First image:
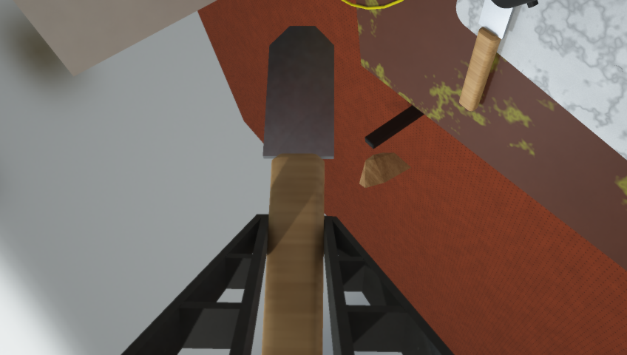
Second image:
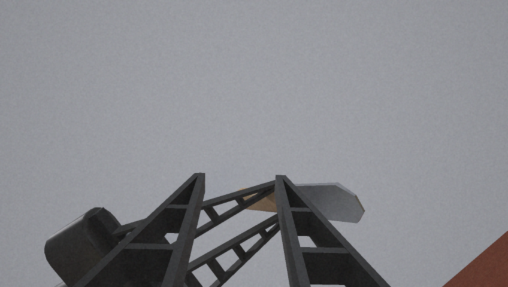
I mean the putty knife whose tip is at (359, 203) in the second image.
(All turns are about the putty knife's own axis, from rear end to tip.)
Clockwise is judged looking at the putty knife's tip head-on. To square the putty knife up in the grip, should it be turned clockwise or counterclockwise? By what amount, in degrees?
Counterclockwise, 4°
